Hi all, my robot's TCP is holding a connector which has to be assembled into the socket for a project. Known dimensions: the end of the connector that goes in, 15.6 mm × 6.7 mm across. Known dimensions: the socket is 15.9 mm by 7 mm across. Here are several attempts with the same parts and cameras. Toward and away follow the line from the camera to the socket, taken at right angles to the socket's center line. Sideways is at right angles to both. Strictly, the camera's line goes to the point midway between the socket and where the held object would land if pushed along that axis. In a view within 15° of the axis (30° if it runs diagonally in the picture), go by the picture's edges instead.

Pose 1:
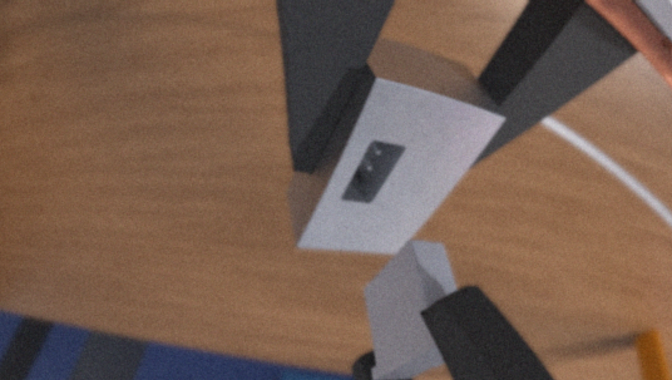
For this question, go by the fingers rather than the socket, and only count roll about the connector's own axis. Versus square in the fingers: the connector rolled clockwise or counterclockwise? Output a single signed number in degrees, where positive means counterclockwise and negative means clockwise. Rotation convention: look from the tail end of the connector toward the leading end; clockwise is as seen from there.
0
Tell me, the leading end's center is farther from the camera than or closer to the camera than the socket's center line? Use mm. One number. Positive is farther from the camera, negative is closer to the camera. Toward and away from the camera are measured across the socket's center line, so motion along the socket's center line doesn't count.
0.0
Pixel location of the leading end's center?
[400, 267]
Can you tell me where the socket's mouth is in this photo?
[371, 174]
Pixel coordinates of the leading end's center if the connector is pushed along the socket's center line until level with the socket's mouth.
[371, 174]
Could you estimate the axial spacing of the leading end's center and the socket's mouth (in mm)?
18.9

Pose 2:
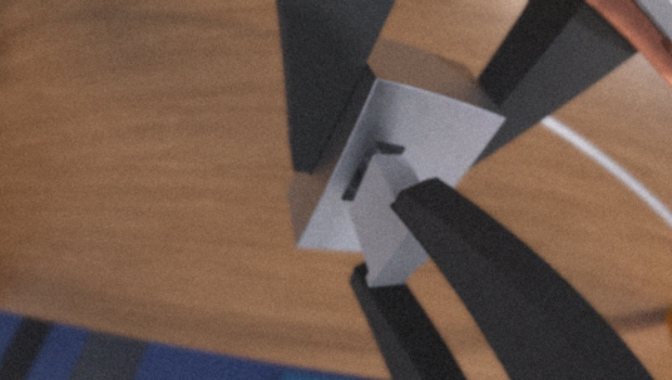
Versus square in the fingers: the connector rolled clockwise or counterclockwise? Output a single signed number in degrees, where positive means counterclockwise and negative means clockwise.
0
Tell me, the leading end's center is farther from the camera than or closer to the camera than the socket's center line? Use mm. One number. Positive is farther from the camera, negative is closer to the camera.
0.0
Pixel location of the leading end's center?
[375, 184]
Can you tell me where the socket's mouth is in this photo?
[371, 174]
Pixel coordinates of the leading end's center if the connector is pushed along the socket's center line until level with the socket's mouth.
[372, 174]
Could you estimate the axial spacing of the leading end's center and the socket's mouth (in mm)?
2.4

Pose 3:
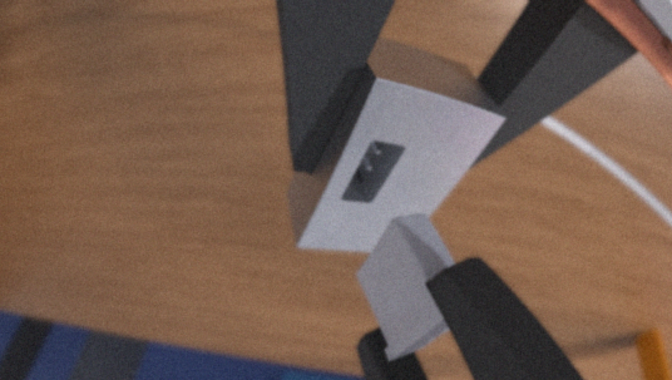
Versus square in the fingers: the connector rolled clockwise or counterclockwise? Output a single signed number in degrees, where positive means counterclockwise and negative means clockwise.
3
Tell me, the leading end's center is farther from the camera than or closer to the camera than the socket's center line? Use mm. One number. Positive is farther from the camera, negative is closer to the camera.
-1.8
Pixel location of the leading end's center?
[388, 245]
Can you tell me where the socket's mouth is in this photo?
[371, 174]
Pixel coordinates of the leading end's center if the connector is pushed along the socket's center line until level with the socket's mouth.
[364, 170]
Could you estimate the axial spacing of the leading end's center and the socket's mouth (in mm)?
15.6

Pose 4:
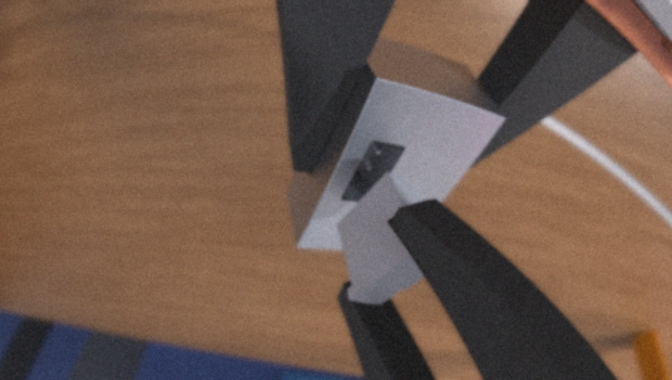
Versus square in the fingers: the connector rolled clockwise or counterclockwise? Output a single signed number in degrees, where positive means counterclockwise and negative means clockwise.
-16
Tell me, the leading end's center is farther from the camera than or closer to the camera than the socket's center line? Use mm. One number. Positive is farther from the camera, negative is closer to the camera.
2.4
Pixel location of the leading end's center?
[373, 203]
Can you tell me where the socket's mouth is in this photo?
[371, 174]
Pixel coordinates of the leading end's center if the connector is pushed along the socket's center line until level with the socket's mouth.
[367, 184]
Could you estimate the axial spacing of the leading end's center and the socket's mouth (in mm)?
4.5

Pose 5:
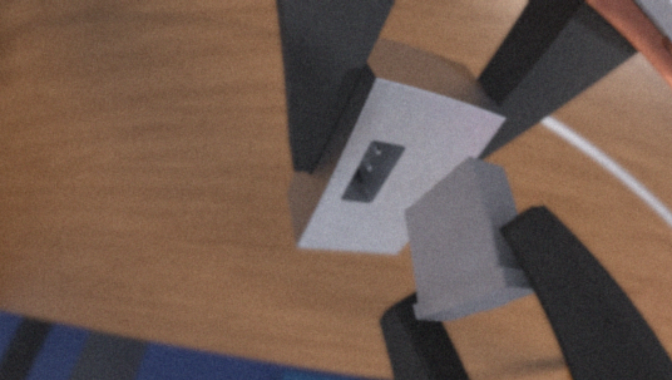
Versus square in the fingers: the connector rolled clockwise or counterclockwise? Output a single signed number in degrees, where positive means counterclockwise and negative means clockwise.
11
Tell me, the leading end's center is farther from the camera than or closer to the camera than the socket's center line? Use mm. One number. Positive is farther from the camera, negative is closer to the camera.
-10.9
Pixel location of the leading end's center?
[451, 189]
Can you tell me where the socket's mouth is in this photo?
[371, 174]
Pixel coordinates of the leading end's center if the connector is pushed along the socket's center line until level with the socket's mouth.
[411, 110]
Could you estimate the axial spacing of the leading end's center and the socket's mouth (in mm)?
16.0

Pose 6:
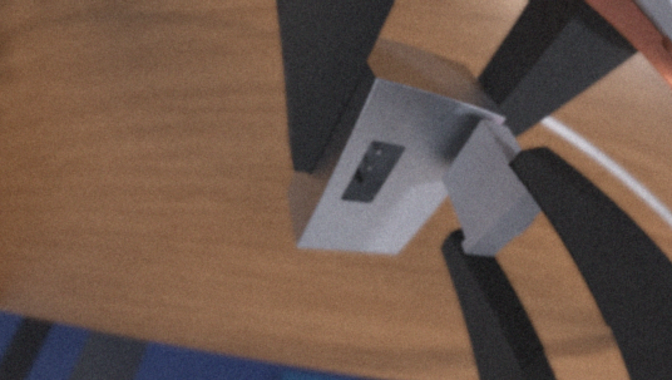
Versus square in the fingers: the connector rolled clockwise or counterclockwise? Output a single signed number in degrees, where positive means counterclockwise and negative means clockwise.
0
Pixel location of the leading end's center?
[473, 153]
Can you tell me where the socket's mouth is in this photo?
[371, 174]
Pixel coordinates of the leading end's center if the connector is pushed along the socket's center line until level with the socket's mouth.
[469, 146]
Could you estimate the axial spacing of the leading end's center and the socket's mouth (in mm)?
1.7

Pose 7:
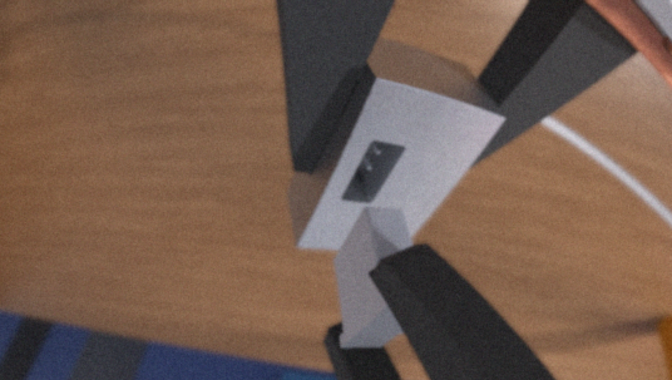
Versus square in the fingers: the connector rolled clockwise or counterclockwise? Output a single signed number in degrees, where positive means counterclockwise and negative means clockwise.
0
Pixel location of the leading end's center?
[366, 236]
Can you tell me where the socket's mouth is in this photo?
[371, 174]
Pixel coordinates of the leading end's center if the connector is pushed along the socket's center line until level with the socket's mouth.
[347, 172]
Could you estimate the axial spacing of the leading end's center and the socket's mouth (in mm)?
13.5

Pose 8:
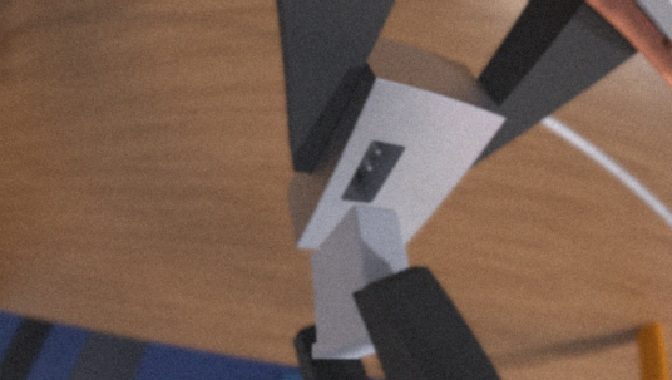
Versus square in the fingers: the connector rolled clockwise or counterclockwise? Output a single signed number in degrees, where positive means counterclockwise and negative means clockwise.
0
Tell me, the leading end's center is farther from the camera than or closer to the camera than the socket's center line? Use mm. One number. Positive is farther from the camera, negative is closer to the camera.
-10.7
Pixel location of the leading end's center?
[350, 234]
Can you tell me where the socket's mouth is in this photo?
[371, 174]
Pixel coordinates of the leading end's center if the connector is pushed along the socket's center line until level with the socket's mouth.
[325, 144]
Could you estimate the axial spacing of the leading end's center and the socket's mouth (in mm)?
17.6
